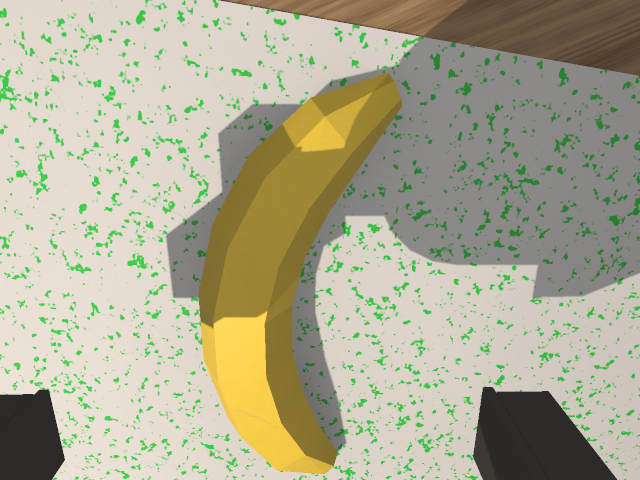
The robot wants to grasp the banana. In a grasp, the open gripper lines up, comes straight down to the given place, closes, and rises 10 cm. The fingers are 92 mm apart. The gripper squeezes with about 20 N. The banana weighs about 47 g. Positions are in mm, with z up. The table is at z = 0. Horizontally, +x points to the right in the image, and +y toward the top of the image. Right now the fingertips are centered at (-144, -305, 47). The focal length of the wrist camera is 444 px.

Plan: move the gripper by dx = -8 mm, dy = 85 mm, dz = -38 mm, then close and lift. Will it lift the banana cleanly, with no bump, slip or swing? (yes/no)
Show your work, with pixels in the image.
Open fingertips: (42, 18) and (429, 20)
Their height above the table: 10 mm
Way in: clear.
Between the pads: nothing. They close 6 mm to the side of it.
Answer: no

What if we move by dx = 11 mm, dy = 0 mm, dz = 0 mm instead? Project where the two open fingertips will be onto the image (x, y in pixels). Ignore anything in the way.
(109, 424) and (526, 421)

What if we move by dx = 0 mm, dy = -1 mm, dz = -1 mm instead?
(62, 425) and (474, 422)

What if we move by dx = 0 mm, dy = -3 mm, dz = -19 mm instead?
(101, 382) and (450, 380)

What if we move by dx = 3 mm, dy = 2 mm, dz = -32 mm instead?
(128, 338) and (448, 337)
